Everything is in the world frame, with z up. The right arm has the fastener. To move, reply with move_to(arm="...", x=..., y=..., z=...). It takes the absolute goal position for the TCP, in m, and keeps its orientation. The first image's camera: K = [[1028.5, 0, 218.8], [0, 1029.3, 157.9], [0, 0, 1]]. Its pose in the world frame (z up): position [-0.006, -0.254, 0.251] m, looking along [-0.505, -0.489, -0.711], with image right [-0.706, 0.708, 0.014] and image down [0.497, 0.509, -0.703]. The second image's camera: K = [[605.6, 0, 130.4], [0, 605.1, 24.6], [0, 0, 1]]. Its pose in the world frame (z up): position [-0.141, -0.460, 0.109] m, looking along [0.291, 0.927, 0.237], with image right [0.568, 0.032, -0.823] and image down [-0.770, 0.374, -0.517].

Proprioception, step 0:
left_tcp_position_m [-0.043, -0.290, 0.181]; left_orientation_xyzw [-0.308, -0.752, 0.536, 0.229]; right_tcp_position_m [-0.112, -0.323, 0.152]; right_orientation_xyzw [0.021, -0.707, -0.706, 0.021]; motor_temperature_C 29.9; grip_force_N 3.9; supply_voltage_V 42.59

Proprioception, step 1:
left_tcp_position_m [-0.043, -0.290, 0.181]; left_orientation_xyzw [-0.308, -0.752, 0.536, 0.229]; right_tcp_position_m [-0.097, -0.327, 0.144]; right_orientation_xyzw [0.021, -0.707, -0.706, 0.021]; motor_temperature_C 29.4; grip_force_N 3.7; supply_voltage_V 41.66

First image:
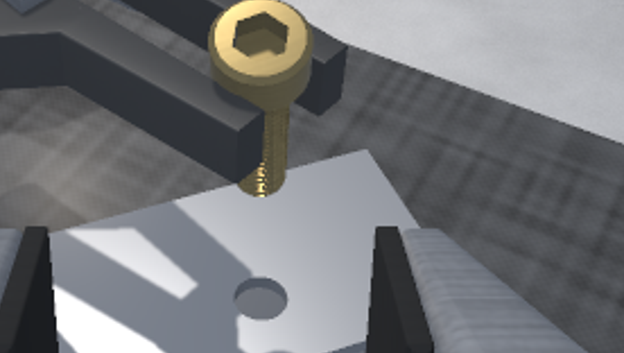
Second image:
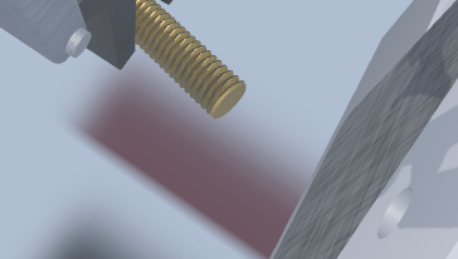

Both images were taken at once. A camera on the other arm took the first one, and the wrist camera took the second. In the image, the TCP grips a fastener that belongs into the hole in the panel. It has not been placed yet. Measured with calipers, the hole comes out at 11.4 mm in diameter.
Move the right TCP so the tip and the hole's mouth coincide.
move_to(arm="right", x=-0.098, y=-0.325, z=0.107)

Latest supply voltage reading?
41.66 V
